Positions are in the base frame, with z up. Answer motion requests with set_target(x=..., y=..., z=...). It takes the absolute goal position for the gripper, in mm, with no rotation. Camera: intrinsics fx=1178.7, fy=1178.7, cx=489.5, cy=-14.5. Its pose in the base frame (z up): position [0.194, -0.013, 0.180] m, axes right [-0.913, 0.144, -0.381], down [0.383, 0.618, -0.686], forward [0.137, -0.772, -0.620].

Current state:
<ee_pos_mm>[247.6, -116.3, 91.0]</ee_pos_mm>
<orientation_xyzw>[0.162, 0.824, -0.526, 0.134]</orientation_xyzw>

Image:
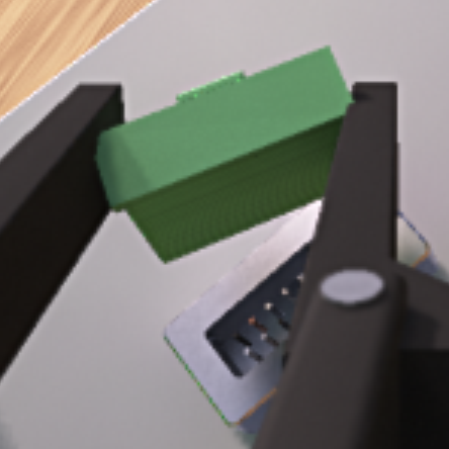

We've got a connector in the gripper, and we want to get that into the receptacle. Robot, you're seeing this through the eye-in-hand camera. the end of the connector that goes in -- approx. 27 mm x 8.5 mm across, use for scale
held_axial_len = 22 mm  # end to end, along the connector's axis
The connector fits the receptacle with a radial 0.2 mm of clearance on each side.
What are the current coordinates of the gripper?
[247.6, -116.3, 91.0]

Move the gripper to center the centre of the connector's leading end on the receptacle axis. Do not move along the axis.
set_target(x=249.1, y=-109.5, z=88.4)
